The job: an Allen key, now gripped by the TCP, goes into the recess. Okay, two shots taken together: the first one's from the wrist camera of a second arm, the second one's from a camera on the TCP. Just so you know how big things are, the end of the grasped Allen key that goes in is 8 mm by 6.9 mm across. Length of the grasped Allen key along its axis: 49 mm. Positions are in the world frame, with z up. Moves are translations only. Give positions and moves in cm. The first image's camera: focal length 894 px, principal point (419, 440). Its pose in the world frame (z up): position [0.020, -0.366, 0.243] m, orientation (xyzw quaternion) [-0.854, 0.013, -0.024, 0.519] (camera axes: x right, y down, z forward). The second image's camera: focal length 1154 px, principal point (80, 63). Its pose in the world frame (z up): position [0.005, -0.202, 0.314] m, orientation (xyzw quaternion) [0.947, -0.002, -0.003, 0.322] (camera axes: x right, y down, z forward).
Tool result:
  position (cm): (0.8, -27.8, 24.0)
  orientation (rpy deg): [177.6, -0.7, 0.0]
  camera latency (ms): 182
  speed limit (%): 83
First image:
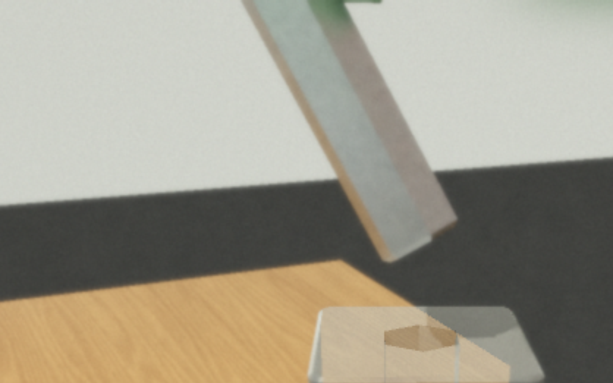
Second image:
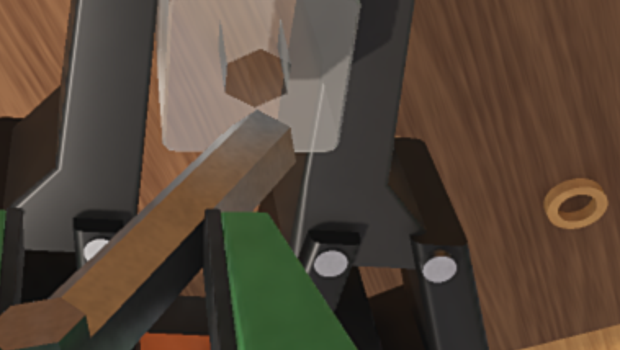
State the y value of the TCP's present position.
-27.8
